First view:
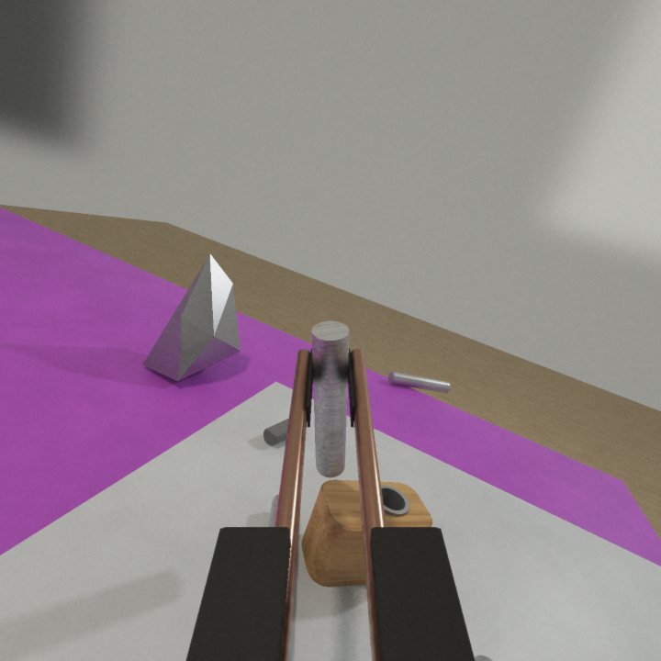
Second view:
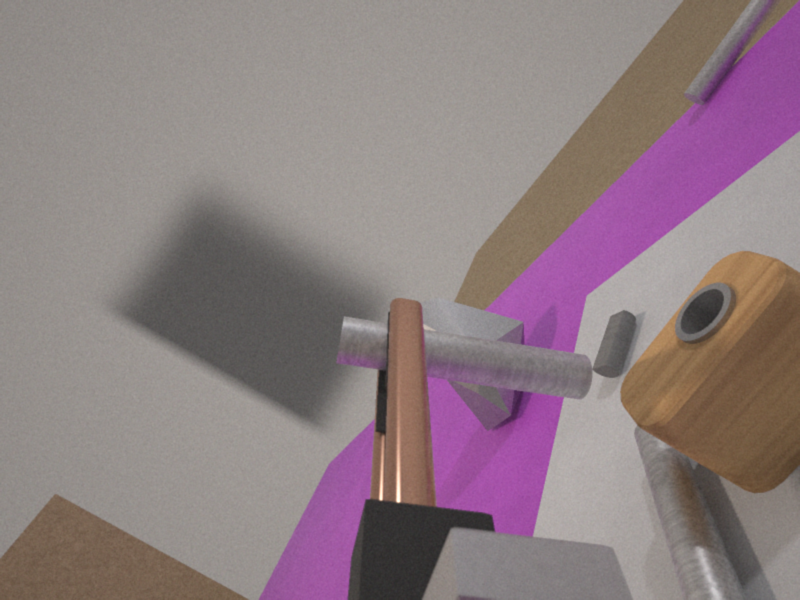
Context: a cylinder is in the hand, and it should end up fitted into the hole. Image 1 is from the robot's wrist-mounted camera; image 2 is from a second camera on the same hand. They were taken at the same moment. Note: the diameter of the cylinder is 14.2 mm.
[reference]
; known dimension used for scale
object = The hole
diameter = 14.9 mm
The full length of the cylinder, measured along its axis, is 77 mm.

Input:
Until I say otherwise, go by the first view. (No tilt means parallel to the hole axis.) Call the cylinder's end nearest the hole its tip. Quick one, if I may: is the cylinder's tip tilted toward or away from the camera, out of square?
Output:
Away
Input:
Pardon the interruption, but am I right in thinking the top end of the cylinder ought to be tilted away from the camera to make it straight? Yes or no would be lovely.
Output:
Yes
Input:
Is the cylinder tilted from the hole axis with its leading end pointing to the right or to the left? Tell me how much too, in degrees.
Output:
11° right
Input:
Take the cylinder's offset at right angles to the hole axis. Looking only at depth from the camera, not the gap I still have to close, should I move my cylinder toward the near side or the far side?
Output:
Toward the far side.
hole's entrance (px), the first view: (391, 498)
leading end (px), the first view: (330, 465)
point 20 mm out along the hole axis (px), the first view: (404, 467)
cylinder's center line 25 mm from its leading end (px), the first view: (330, 428)
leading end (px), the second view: (581, 376)
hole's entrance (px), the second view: (701, 311)
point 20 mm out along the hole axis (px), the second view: (642, 275)
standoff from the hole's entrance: 13 mm
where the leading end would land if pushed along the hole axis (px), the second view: (615, 397)
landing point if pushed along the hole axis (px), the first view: (322, 486)
